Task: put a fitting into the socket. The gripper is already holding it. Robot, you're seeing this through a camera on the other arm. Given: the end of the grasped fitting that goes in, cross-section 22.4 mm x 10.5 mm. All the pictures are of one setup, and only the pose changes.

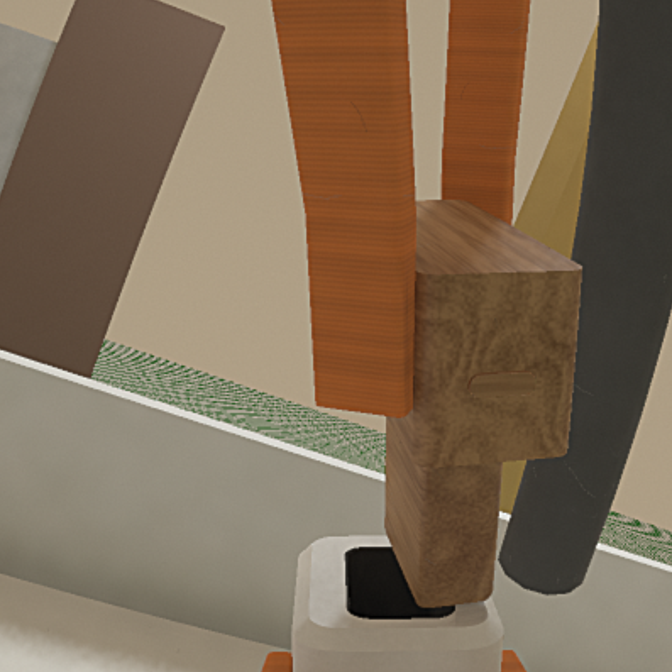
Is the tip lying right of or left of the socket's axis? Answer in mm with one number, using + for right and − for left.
5.4

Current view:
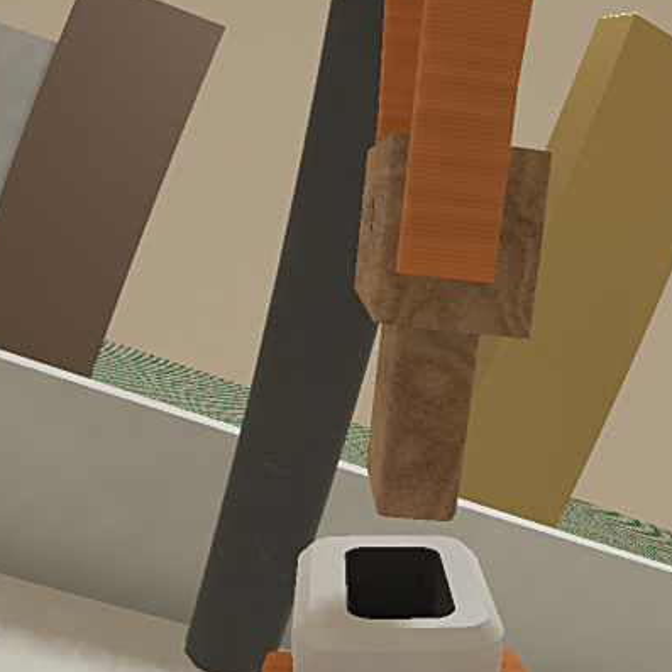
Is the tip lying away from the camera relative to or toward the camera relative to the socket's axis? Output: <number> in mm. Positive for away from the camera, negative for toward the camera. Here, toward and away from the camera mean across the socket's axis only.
1.4
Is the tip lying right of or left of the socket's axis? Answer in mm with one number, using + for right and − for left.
1.2

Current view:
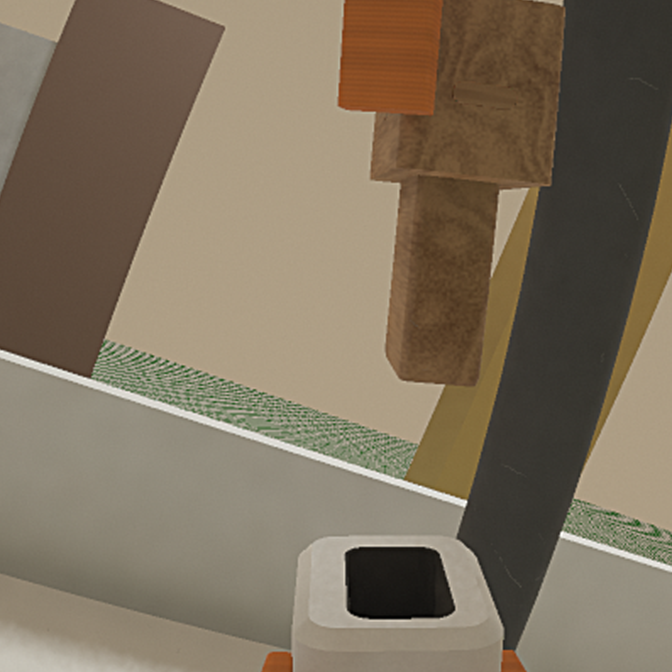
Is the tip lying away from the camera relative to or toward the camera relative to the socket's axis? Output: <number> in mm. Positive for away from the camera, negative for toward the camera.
4.4
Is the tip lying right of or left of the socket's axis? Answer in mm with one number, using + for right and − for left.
3.7

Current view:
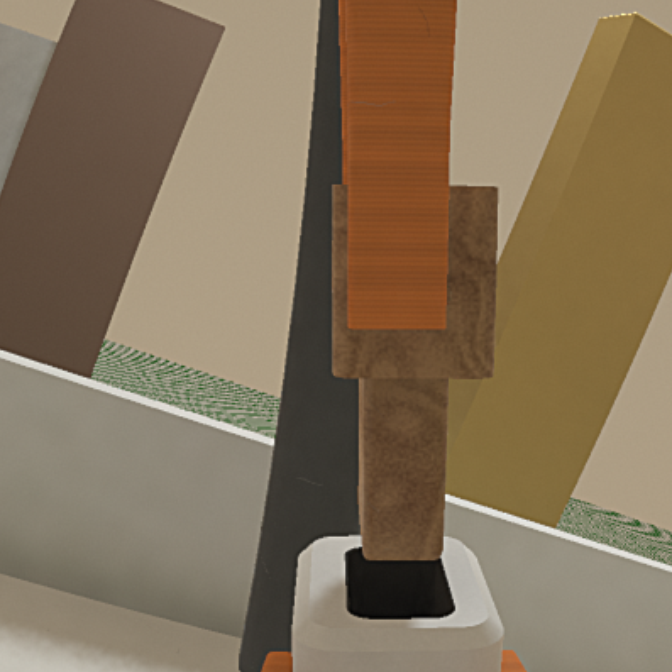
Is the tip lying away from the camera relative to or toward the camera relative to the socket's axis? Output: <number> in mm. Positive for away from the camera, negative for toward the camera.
0.0
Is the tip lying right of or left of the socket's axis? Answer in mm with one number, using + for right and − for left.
0.0
